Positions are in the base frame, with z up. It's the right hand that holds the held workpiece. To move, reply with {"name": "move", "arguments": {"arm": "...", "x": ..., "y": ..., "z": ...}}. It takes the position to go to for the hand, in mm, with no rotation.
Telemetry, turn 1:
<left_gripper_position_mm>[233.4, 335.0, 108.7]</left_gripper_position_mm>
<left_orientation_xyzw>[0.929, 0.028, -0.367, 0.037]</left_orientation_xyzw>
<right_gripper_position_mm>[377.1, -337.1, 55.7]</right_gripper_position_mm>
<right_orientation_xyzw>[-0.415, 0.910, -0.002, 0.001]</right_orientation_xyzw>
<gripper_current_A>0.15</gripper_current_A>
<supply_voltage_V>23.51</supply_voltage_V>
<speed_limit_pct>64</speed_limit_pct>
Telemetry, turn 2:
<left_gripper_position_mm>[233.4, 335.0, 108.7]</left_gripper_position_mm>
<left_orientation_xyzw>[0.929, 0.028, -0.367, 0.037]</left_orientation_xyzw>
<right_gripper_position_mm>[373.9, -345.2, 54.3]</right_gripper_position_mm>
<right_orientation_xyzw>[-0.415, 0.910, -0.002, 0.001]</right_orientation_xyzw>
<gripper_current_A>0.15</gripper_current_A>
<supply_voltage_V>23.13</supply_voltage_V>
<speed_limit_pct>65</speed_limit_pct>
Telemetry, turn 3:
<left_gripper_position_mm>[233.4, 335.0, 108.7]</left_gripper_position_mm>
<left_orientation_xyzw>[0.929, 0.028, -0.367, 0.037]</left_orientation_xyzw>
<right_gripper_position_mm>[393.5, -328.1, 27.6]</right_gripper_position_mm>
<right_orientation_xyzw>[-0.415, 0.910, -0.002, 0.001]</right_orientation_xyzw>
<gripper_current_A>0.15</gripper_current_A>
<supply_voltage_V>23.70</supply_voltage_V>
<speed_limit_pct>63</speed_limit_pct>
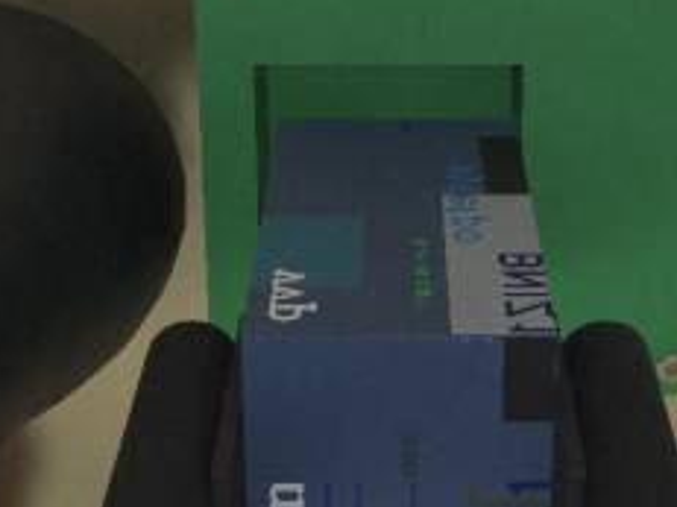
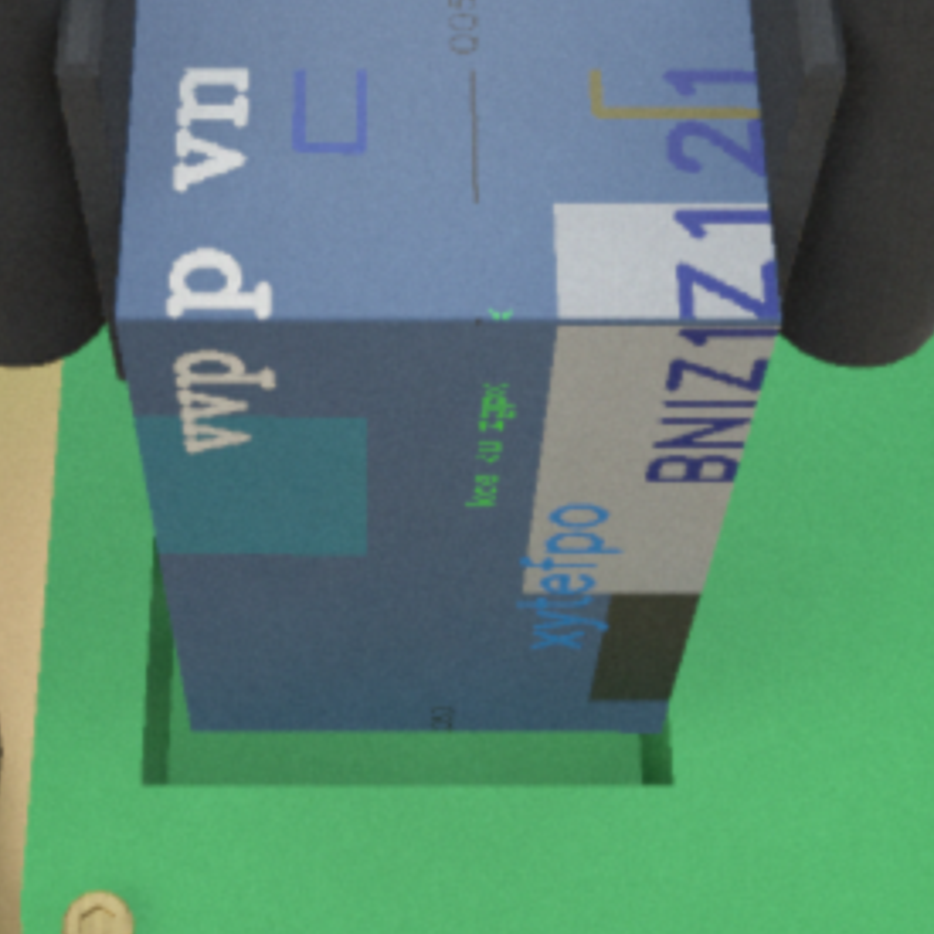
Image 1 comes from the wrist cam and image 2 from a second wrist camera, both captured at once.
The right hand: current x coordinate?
393.5
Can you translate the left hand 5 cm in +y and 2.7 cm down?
{"name": "move", "arguments": {"arm": "left", "x": 233.4, "y": 385.0, "z": 81.7}}
